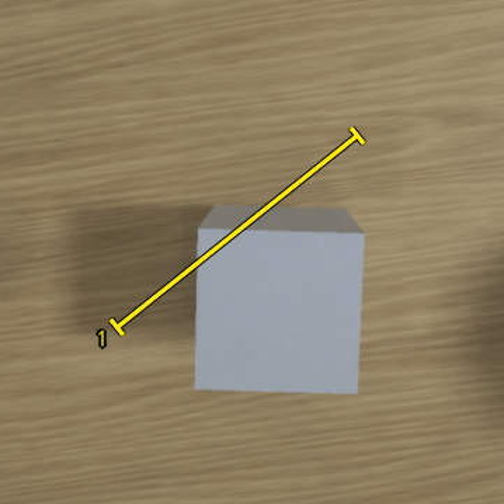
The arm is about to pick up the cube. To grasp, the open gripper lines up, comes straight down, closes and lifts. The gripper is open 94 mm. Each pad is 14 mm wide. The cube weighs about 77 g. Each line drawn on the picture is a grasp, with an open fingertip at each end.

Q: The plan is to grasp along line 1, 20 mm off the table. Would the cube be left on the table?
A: Yes.
